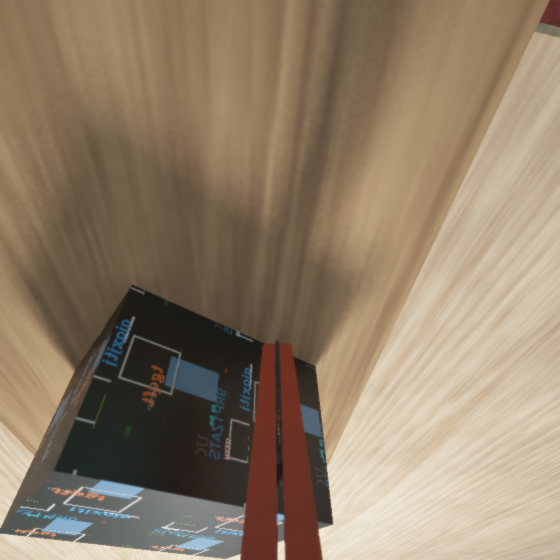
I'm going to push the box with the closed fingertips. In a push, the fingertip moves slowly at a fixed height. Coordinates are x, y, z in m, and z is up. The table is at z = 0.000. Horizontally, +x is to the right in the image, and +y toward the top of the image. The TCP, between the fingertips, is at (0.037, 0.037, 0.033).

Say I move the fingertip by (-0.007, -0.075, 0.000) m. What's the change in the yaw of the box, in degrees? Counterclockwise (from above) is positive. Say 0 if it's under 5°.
-34

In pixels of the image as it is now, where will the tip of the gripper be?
(264, 442)
